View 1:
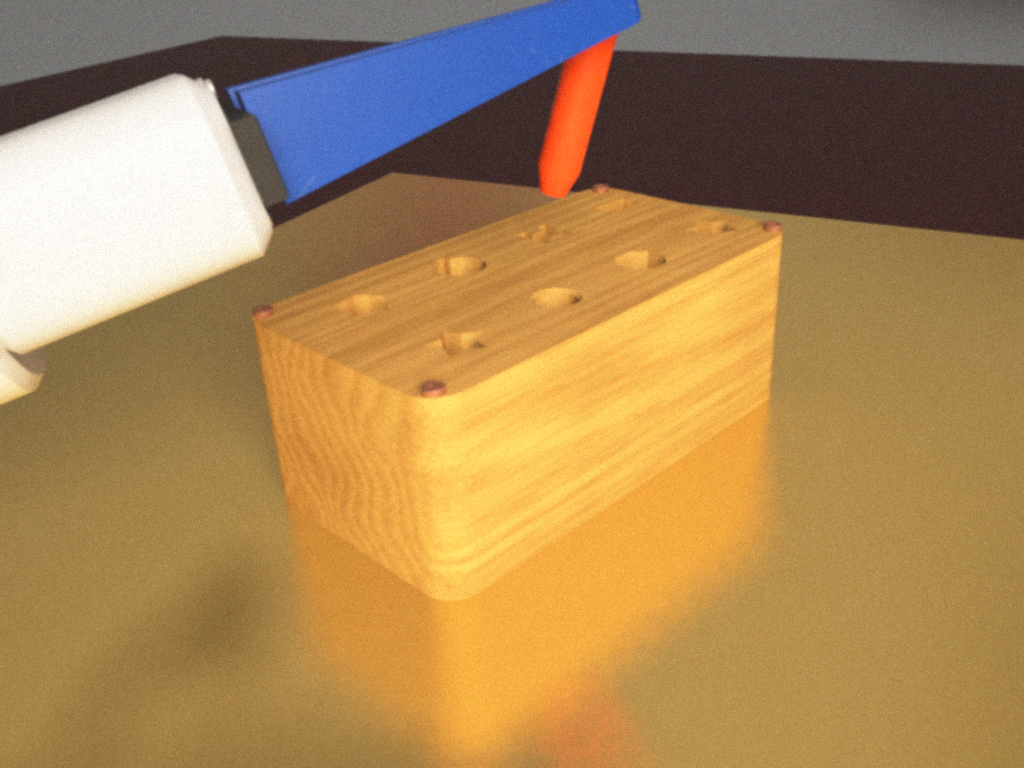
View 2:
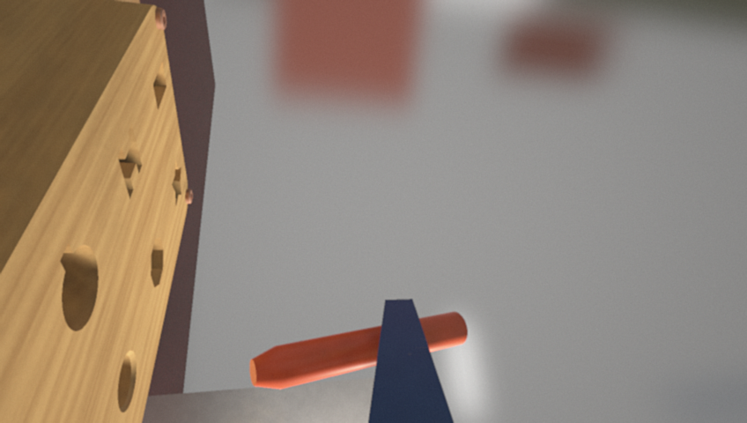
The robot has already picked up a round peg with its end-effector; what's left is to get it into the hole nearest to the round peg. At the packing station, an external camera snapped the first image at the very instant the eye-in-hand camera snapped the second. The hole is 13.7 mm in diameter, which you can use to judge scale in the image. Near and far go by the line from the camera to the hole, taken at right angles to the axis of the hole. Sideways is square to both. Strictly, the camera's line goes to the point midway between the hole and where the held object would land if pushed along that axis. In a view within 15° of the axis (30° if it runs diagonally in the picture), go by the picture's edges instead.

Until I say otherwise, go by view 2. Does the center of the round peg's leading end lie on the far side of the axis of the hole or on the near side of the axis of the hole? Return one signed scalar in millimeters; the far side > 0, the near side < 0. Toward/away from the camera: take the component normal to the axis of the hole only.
0

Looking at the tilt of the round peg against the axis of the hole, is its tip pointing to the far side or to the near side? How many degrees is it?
15° to the near side

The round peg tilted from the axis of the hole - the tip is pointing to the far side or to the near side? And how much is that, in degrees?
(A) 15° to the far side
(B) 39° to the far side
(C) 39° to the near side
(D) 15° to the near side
D
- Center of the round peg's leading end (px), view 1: (552, 193)
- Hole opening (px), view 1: (556, 297)
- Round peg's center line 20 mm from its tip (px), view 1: (569, 126)
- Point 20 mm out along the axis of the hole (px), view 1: (554, 236)
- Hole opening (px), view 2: (127, 380)
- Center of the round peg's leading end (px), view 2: (252, 372)
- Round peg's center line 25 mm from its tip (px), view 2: (330, 355)
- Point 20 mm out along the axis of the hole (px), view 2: (205, 375)
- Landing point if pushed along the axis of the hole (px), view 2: (127, 381)
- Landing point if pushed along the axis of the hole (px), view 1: (555, 297)

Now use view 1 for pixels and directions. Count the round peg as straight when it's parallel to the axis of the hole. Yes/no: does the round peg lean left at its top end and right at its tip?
no
